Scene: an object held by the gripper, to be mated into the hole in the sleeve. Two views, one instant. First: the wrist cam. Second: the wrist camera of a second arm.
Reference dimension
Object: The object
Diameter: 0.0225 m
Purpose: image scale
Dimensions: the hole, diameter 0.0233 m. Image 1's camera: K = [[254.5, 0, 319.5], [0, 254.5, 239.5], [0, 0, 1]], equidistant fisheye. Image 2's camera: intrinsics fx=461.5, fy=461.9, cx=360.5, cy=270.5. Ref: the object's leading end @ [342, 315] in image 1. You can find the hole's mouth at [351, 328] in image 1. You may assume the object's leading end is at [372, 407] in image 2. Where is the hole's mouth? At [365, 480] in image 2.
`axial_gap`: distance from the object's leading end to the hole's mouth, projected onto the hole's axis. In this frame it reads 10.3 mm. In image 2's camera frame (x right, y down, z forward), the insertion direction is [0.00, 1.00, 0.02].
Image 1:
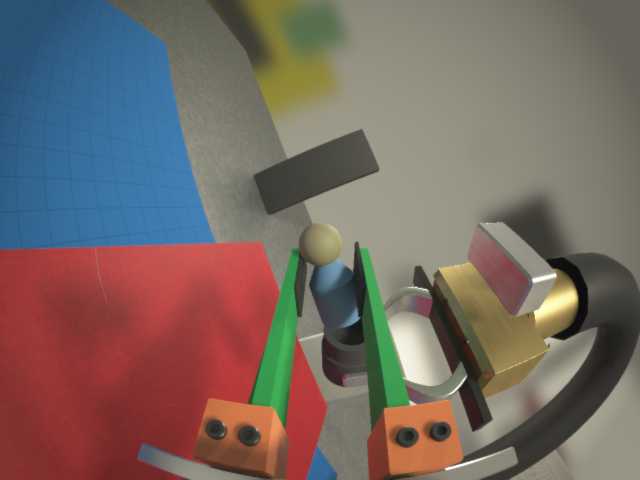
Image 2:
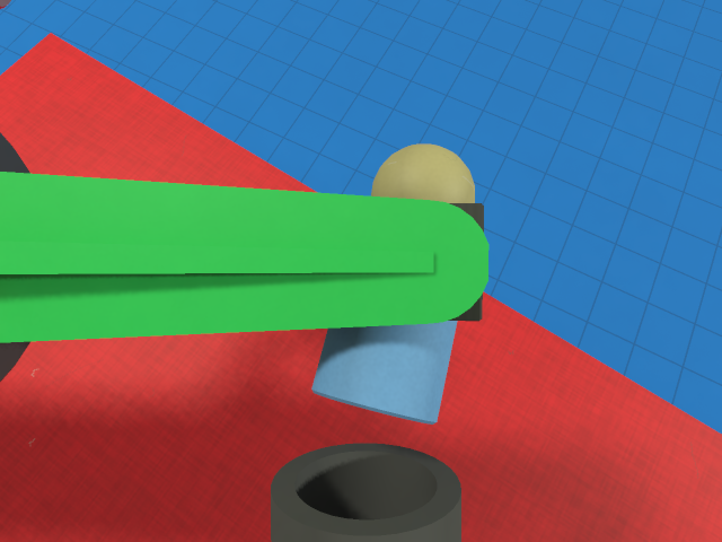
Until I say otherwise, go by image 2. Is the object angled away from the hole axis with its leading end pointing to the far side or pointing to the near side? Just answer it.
Near side
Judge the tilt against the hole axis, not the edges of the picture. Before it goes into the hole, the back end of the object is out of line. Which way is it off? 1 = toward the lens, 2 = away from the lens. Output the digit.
2
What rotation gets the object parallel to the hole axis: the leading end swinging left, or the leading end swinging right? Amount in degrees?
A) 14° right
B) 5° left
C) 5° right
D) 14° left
A
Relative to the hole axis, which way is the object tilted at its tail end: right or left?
Right
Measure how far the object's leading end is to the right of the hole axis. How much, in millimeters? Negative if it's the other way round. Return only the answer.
1.2
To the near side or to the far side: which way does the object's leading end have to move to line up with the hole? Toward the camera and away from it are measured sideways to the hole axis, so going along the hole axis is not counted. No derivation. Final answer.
Near side
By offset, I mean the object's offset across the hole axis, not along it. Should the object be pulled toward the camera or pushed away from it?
pulled
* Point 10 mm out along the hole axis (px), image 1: [352, 316]
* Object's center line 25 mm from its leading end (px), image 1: [329, 274]
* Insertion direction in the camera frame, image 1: [0.02, 0.85, 0.53]
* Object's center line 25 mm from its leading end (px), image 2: [404, 273]
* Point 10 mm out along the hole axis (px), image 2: [365, 419]
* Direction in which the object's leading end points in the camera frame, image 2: [-0.24, 0.94, -0.23]
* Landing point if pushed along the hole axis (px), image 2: [372, 465]
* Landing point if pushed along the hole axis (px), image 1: [341, 327]
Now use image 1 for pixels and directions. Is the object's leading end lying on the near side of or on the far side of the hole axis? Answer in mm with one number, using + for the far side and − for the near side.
0.3
